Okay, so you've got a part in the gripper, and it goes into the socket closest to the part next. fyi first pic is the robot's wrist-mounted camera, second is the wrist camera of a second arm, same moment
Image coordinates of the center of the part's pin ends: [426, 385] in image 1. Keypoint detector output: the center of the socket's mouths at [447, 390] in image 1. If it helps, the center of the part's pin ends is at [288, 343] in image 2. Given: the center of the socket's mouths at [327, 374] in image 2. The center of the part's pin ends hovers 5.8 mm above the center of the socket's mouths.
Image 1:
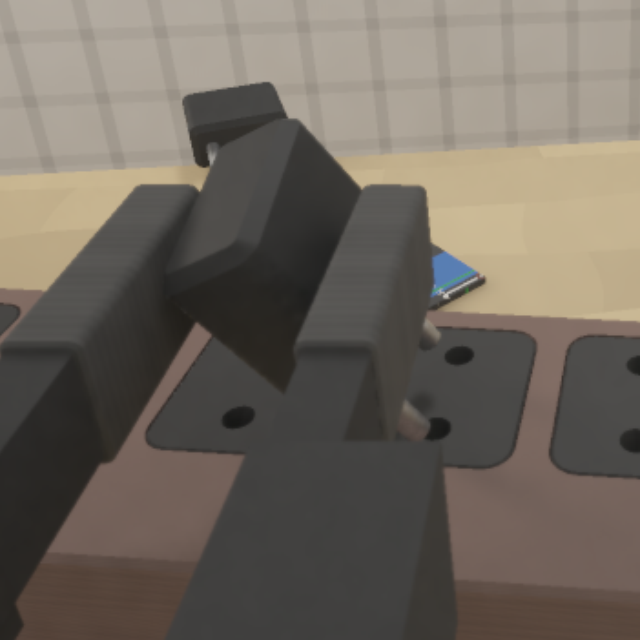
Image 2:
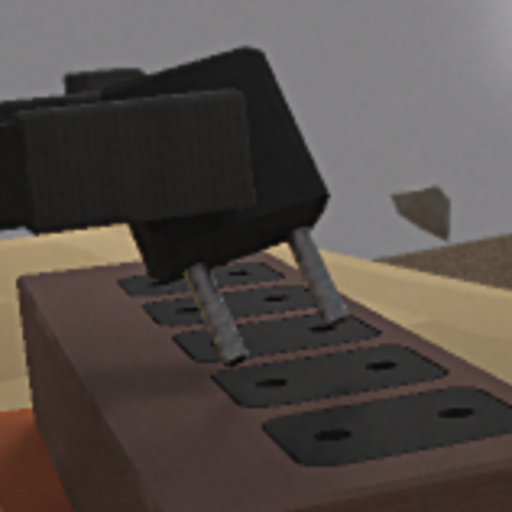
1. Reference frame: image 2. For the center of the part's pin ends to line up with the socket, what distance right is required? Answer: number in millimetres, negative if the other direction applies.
+6
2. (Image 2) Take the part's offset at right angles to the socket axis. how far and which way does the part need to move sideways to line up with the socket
6 mm right
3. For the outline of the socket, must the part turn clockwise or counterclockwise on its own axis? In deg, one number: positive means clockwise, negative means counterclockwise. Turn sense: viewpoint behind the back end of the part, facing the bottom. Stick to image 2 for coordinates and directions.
+5
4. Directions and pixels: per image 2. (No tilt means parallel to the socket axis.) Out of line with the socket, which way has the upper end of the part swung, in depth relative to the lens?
Away from the lens
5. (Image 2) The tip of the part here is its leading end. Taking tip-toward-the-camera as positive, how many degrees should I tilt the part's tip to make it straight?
-24 degrees
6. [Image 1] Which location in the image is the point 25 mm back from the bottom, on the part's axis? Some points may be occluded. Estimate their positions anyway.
[336, 297]
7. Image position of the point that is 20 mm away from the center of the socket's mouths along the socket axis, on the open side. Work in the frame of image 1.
[440, 298]
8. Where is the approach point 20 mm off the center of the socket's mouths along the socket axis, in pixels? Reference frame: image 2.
[315, 256]
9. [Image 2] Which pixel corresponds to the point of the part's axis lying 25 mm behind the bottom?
[228, 209]
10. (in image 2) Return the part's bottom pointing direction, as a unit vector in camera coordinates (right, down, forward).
[0.45, 0.85, -0.27]
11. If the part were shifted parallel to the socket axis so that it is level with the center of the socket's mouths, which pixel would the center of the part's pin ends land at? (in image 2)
[292, 377]
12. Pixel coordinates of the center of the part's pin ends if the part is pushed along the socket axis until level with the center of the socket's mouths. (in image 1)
[428, 411]
